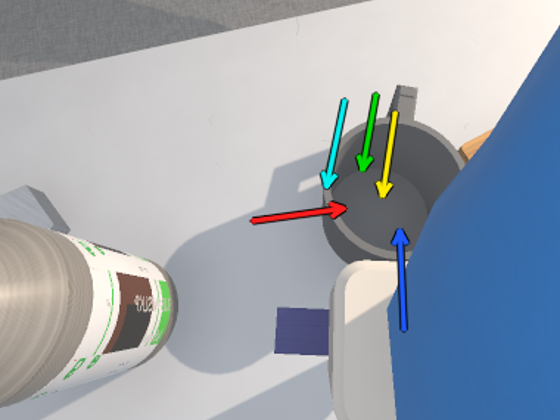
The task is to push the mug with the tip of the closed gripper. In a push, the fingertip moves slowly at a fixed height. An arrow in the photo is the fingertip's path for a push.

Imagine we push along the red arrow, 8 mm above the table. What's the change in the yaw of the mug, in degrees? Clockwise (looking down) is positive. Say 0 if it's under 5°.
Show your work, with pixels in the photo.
The push goes from [253, 220] to [343, 208].
In the photo, it goes mostly right.
The center of mass is at [385, 195]. Projected to the push's height, it's at [379, 205].
The push's line passes through the center of mass.
Pushing right, through the center of mass, slides it with almost no turn.
Answer: 0
